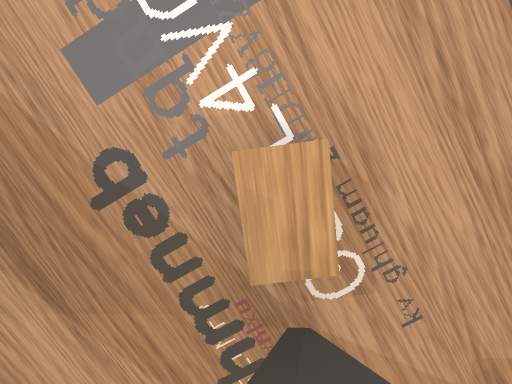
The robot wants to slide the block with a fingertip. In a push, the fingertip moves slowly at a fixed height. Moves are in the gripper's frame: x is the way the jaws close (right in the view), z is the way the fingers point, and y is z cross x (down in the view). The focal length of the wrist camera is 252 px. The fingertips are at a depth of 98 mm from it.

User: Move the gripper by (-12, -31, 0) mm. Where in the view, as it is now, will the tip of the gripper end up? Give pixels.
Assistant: (269, 259)

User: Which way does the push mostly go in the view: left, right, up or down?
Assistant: up

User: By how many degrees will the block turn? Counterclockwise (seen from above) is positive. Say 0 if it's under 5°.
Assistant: -9

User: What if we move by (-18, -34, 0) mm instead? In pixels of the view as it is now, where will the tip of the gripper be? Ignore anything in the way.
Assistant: (252, 251)
